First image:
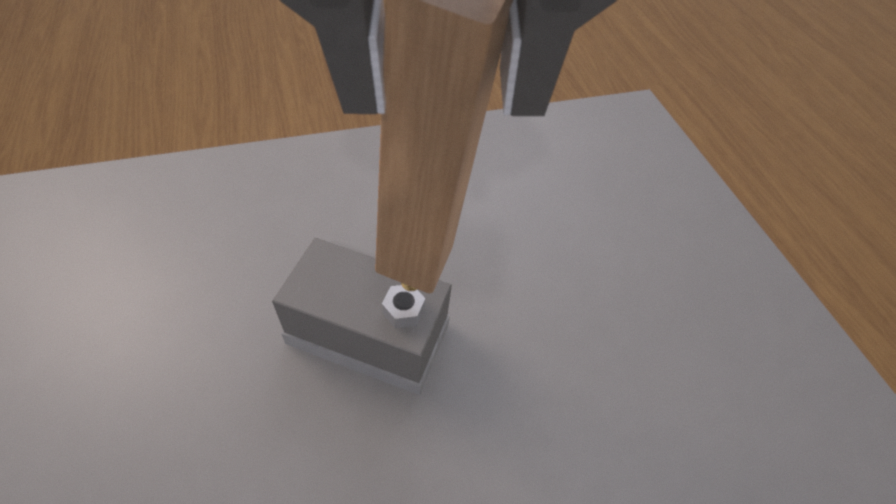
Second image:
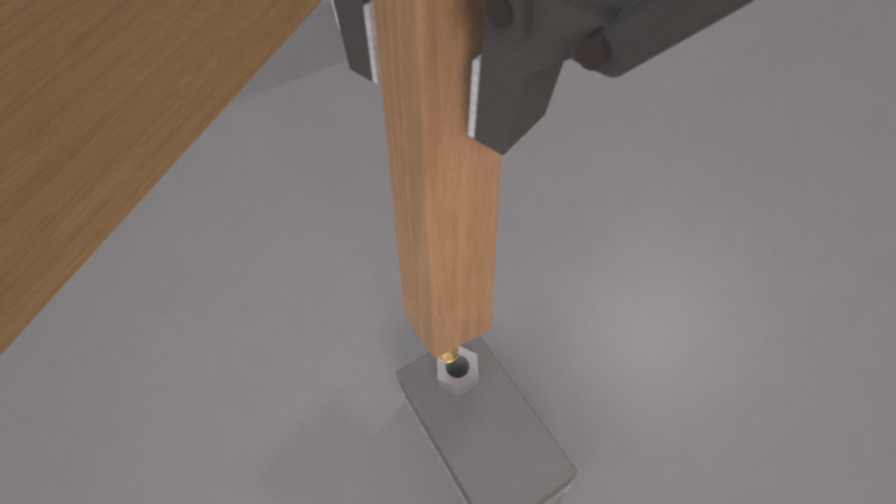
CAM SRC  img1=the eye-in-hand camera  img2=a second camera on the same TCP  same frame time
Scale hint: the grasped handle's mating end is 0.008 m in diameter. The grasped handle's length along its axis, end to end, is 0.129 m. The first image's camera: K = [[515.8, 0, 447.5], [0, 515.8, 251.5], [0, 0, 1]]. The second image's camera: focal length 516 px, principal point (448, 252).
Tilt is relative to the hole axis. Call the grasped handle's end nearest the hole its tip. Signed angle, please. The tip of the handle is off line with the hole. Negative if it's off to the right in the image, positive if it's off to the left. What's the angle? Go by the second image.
3.9°
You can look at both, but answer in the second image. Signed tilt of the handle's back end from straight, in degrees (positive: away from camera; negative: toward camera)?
+8.1°
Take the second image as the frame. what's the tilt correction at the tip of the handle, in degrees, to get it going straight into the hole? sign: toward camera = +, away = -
-8.1°
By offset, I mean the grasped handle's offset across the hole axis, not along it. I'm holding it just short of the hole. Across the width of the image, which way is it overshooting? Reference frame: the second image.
To the left.
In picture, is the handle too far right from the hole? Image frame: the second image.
No
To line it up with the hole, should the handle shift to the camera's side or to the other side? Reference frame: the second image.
the camera's side
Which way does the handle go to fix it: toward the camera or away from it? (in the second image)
Toward the camera, 0.9 mm.
